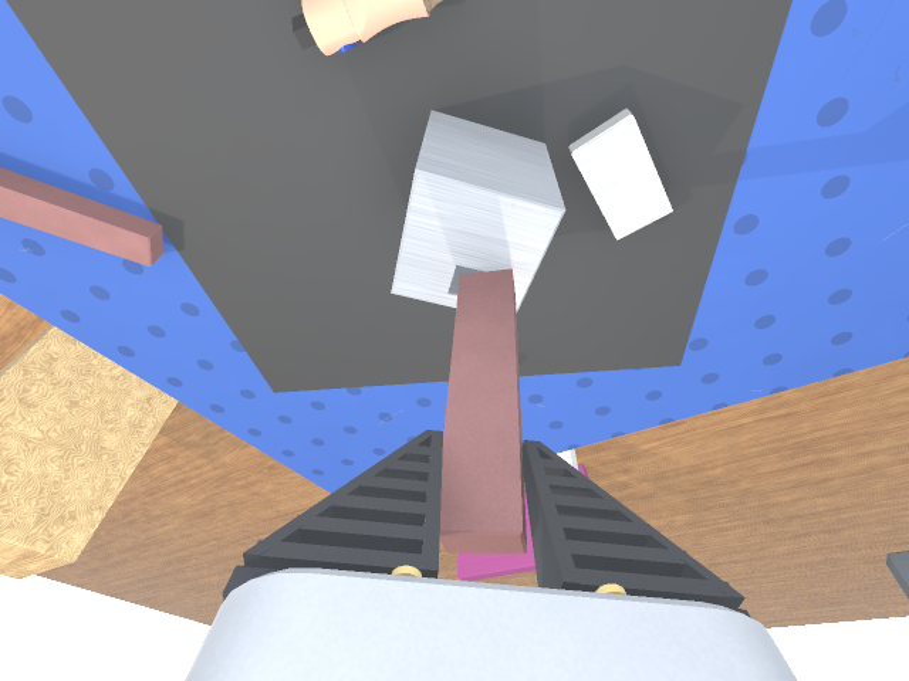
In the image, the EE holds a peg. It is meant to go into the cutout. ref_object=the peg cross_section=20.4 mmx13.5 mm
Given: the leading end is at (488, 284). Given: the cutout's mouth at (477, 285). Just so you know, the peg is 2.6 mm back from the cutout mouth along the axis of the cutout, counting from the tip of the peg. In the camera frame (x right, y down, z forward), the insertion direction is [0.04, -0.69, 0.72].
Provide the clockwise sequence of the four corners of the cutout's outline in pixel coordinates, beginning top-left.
(457, 265), (507, 278), (496, 304), (448, 293)
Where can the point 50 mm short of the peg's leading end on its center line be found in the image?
(485, 383)
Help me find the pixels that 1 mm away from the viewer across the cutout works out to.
2.0
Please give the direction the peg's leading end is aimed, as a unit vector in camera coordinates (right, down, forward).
[0.07, -0.72, 0.69]
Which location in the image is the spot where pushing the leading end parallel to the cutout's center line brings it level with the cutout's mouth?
(488, 280)
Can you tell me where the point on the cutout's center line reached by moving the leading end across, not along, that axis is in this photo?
(477, 289)
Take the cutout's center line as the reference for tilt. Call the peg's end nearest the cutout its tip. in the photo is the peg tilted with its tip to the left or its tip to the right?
right
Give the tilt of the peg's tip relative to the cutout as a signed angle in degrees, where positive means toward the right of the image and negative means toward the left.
+2°
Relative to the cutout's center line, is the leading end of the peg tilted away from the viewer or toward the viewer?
Toward
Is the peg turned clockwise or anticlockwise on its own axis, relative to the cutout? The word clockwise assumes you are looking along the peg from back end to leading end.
Anticlockwise
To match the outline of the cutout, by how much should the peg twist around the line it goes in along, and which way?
Clockwise, 25°.
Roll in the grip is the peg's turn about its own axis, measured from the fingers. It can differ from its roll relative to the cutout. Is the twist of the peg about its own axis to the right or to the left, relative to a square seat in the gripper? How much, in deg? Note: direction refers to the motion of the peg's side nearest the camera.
Left, 18°
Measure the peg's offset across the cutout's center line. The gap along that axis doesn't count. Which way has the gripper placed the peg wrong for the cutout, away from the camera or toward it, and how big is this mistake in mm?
Toward the camera, 3 mm.
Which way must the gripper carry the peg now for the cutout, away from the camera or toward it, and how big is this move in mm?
Away from the camera, 3 mm.
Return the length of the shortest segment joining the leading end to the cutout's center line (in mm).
5 mm
